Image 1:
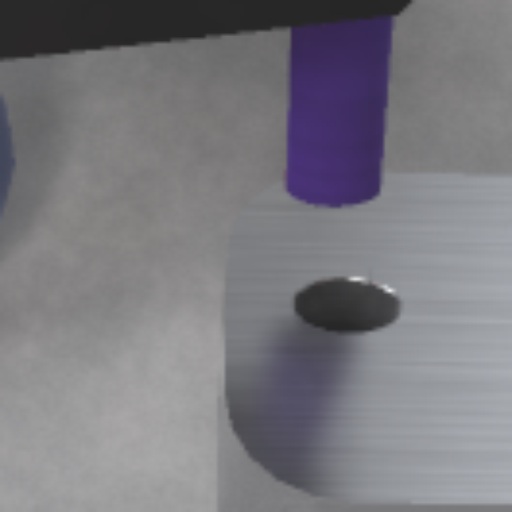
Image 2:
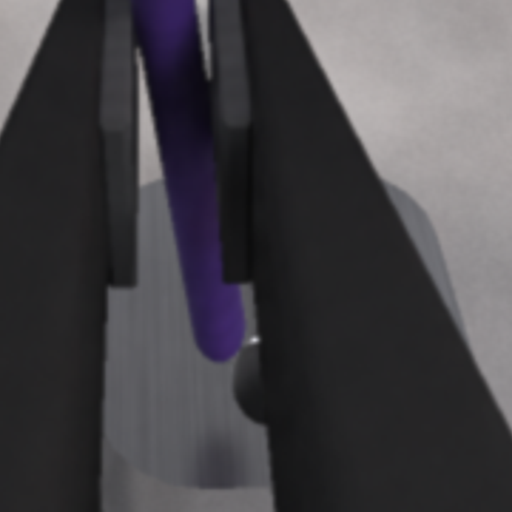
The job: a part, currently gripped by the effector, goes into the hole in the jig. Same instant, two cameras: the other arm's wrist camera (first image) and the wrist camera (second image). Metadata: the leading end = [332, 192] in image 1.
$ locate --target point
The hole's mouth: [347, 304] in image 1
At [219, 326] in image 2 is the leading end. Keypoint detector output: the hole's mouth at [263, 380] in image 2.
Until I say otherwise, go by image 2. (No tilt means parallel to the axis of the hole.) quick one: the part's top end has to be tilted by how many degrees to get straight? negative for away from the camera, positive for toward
-2°
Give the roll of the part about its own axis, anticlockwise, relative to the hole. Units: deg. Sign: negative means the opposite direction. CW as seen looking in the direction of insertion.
0
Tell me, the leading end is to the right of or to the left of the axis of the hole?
Left
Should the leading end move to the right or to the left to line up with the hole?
Right
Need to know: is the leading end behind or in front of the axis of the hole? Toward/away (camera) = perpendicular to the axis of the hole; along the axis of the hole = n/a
In front
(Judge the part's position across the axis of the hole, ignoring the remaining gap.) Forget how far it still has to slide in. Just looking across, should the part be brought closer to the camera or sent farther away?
farther away
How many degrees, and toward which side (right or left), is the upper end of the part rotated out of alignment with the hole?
6° to the left
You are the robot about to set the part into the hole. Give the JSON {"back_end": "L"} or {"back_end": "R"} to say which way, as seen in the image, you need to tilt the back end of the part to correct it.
{"back_end": "R"}
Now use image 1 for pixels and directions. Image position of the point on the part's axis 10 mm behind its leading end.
[337, 113]
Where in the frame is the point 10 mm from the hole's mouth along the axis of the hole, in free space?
[355, 240]
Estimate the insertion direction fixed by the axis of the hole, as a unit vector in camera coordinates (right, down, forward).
[-0.06, 0.68, 0.73]
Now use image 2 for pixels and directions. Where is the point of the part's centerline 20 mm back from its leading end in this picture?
[195, 190]
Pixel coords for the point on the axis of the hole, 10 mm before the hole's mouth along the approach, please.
[264, 317]
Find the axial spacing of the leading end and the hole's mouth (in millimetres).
11.5 mm
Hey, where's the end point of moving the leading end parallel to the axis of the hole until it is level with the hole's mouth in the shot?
[219, 399]
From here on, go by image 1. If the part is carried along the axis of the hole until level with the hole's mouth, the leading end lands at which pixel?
[324, 267]
